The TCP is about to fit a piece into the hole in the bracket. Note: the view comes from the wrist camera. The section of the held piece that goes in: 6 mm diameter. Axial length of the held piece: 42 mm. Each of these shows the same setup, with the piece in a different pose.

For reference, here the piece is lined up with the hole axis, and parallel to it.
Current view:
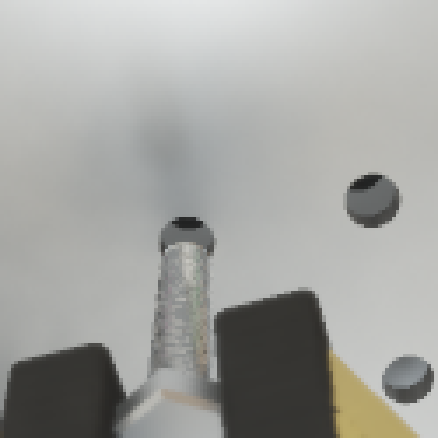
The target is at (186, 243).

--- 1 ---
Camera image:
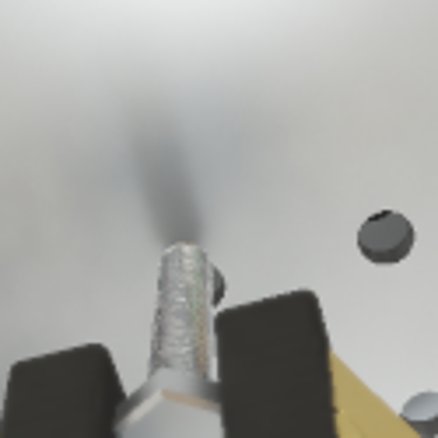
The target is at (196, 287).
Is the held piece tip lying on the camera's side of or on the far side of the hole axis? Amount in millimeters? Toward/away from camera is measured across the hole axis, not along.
3.5 mm to the camera's side

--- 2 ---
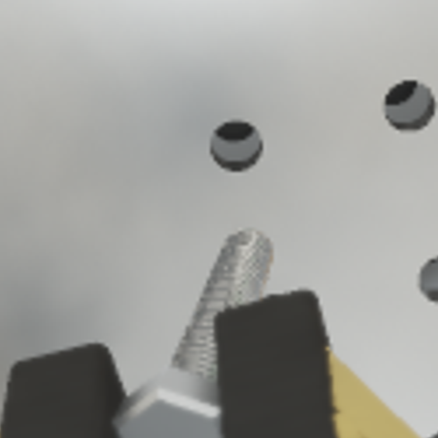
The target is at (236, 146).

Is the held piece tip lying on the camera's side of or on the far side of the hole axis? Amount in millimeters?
6.4 mm to the far side

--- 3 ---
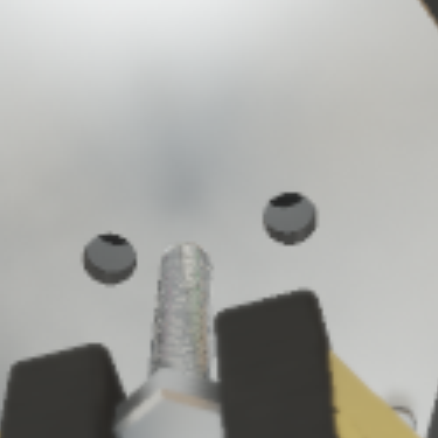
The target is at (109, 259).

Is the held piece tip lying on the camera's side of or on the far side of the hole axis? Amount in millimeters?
4.6 mm to the camera's side

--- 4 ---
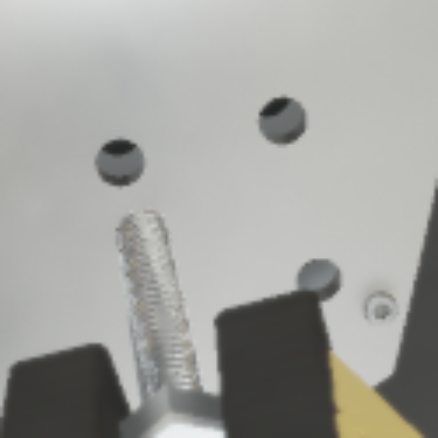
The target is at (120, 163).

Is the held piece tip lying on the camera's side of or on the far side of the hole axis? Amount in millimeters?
1.2 mm to the camera's side

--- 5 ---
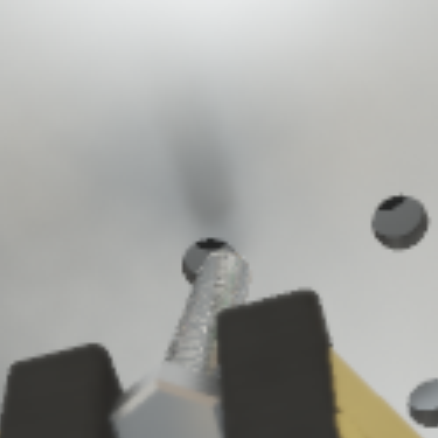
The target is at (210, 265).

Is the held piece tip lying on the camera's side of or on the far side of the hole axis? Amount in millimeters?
0.5 mm to the camera's side

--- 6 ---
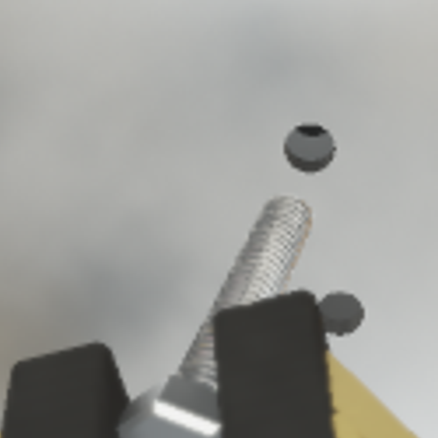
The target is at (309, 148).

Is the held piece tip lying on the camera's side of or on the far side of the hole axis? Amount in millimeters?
0.9 mm to the camera's side

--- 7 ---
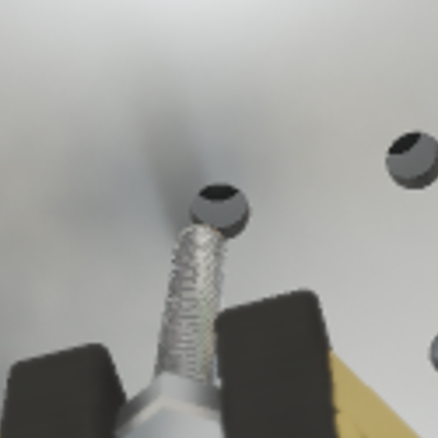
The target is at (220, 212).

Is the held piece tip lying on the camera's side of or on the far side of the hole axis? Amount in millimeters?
3.9 mm to the far side
